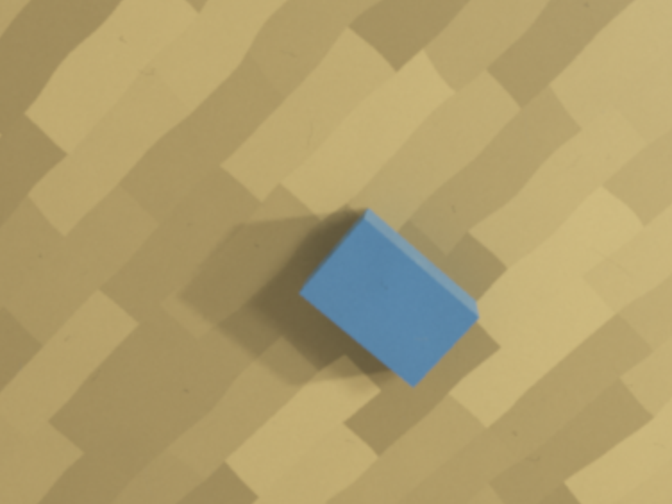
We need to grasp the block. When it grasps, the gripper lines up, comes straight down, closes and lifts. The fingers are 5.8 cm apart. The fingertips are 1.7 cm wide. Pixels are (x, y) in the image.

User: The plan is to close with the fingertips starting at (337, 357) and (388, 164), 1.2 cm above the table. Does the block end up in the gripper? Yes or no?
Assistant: Yes
